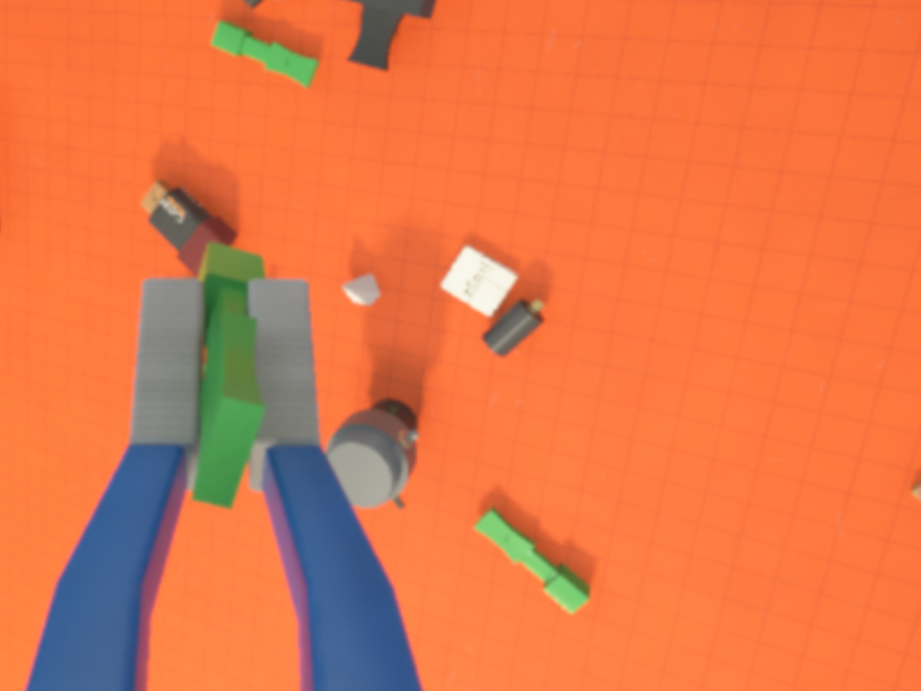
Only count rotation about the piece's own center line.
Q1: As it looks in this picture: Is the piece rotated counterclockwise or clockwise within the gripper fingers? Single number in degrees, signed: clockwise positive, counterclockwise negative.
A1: 15

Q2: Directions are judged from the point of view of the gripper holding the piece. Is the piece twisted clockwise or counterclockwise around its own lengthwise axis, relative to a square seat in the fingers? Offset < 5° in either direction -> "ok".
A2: Clockwise

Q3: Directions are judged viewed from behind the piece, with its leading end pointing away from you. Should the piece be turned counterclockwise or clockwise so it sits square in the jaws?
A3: Counterclockwise

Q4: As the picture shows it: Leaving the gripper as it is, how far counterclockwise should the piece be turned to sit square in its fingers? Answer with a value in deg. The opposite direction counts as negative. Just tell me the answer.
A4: 15
